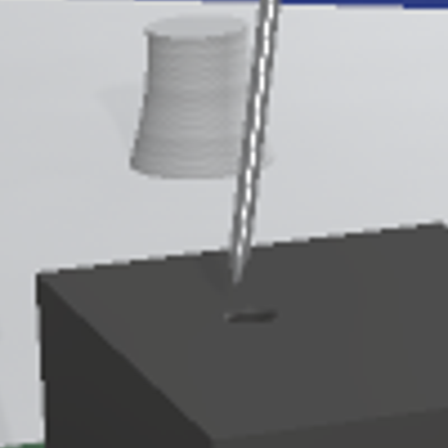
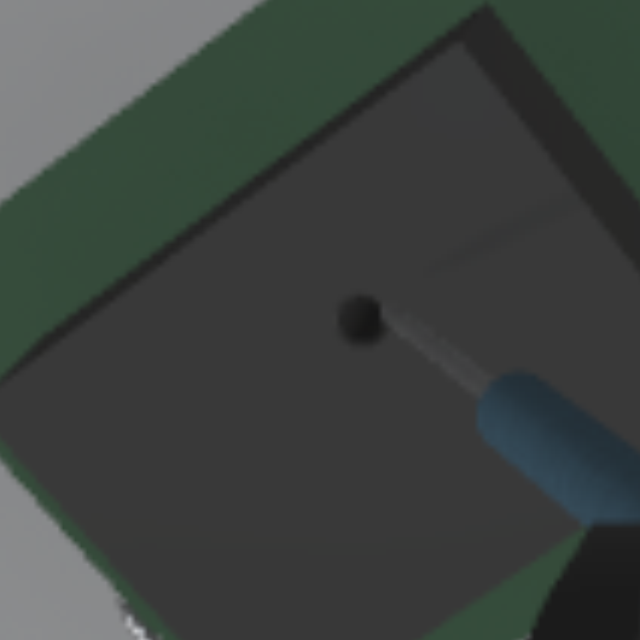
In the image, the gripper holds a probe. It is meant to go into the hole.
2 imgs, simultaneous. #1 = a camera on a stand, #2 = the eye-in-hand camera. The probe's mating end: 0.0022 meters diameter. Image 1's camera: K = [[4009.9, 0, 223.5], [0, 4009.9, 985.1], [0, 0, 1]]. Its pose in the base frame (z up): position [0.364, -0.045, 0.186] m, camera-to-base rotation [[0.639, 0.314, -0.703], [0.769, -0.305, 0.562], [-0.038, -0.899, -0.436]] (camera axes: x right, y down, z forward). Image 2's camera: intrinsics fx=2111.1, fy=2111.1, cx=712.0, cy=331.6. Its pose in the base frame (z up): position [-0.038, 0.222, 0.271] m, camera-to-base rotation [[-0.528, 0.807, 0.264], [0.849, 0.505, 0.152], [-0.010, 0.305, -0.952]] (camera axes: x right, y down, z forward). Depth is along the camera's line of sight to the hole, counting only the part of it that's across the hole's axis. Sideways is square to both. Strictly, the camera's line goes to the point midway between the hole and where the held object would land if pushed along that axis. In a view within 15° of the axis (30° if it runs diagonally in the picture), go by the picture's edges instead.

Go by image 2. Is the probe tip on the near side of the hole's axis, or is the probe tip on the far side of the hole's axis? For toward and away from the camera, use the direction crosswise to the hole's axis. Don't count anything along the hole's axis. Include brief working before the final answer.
Image 2: tip at [381, 305], hole at [360, 321]
Image 1: tip at [235, 284], hole at [251, 315]
Let g be the gap along the axis, d the offset away from image 2's camera, and s the offset to the right in image 2
s ≈ 1.0 mm
In image 2 it looks -2.4 mm out along the axis: 0.34 g + 0.94 d - 0.01 s = -2.4
In image 1 it looks 3.4 mm out along the axis: 0.96 g - 0.21 d + 0.19 s = 3.4
Solving: g = 2.6 mm, d = -3.5 mm
Answer: near side

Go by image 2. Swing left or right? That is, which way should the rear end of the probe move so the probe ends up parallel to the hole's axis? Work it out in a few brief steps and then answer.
Tip at [381, 305]
50 mm back along its center line: [582, 465]
If it were straight, that would be at [281, 488]
The difference has a component of 254.4 px right
At about 12.34 px/mm, that's 254.4 / 12.34 = 20.6 mm
Its rear end leans asin(20.6 / 50) = 24° that way, so its tip points left
Answer: left

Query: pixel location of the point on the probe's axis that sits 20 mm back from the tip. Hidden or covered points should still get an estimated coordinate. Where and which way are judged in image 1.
[257, 102]

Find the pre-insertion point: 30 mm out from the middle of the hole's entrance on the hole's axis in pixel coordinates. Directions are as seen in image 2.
[304, 420]

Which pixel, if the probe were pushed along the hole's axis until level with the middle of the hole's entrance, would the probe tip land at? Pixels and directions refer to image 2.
[385, 297]

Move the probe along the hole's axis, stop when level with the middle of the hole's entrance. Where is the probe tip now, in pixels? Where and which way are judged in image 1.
[236, 307]

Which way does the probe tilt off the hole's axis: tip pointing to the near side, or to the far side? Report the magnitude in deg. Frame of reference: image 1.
near side, 27°
